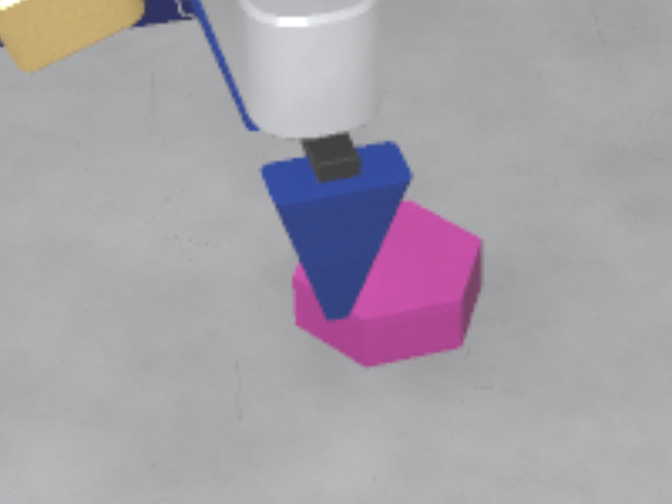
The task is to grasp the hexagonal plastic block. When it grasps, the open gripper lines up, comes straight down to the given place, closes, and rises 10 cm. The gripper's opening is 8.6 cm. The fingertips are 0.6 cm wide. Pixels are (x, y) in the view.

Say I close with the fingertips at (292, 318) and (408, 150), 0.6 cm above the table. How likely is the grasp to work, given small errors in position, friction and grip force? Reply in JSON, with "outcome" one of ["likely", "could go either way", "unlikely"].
{"outcome": "could go either way"}
